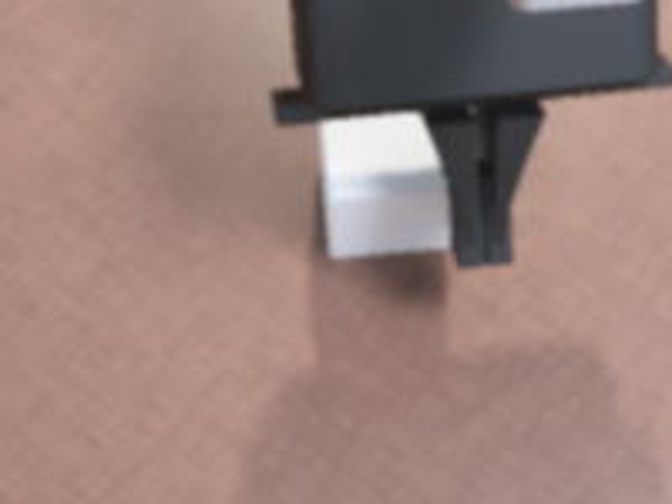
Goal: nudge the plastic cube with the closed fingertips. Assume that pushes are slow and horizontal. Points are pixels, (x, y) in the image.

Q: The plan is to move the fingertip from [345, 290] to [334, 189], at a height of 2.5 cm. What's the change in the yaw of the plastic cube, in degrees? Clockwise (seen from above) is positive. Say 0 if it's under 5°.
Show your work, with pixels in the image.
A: In the image, it goes mostly up.
The center of mass is at [384, 172]. Projected to the push's height, it's at [385, 158].
The push's line passes left of the center of mass.
Pushing up, left of the center of mass, turns it clockwise.
Answer: 47
